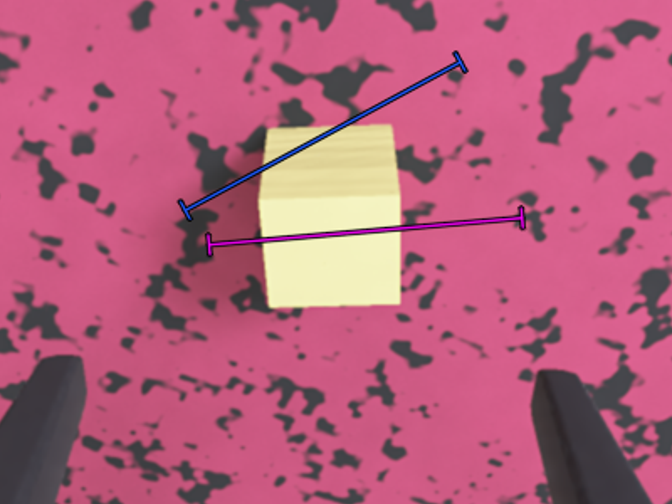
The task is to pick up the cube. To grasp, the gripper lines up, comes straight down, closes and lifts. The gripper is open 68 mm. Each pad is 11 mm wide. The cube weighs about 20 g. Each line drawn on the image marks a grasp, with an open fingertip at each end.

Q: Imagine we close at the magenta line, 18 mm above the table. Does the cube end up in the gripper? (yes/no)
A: yes
